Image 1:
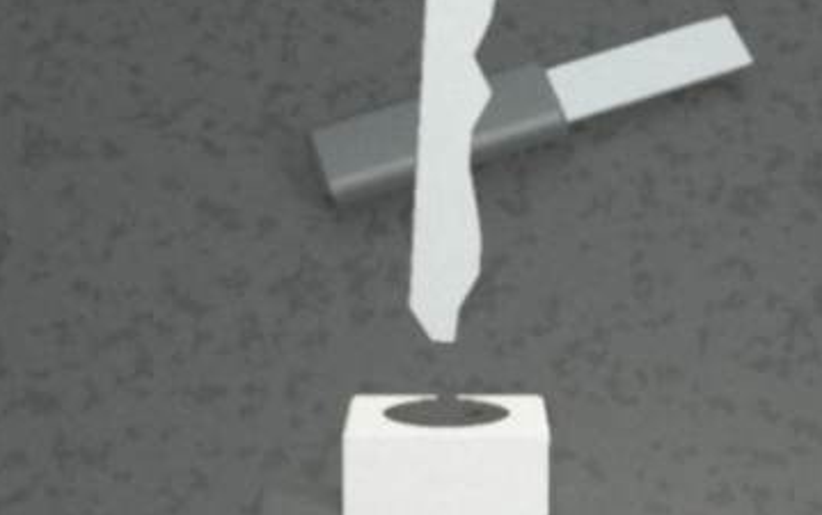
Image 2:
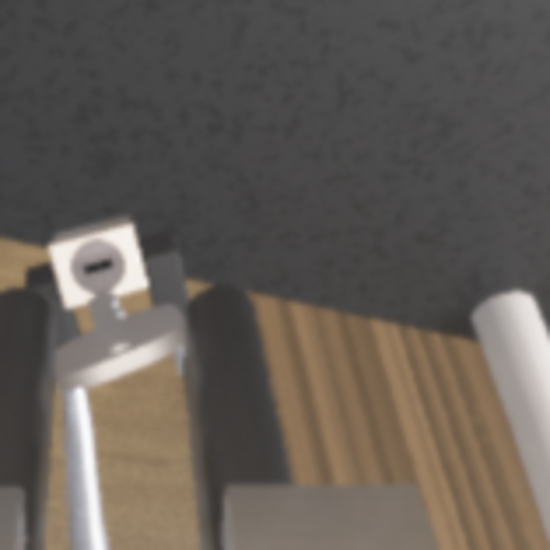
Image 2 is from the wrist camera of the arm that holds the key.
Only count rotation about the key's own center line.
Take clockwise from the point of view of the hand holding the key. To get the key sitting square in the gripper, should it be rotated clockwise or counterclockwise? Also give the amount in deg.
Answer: Clockwise, 21°
